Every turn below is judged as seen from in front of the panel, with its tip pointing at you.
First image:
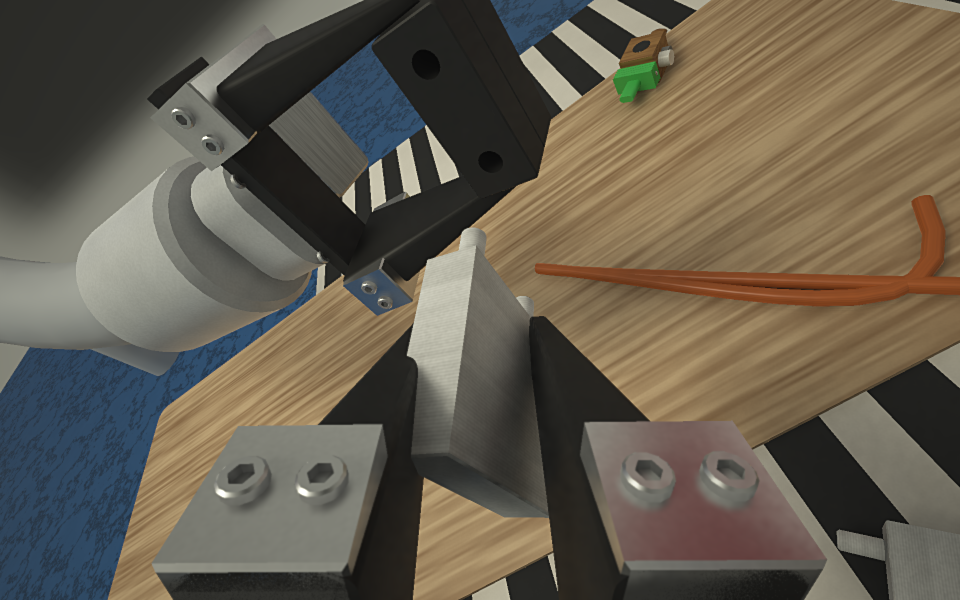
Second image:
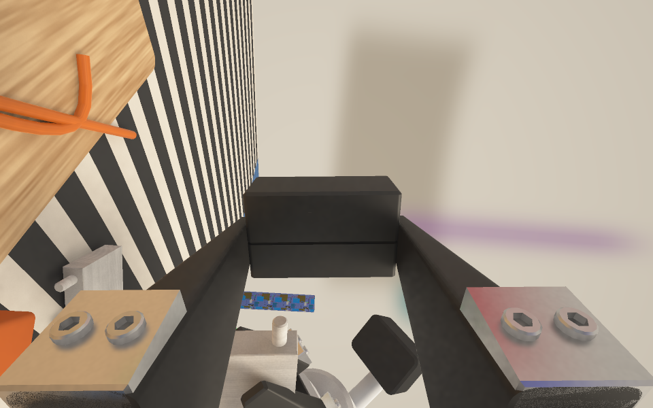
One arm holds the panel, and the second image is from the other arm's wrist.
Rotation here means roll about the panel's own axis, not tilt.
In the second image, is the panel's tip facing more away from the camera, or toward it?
Toward
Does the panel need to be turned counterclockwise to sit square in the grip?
Yes
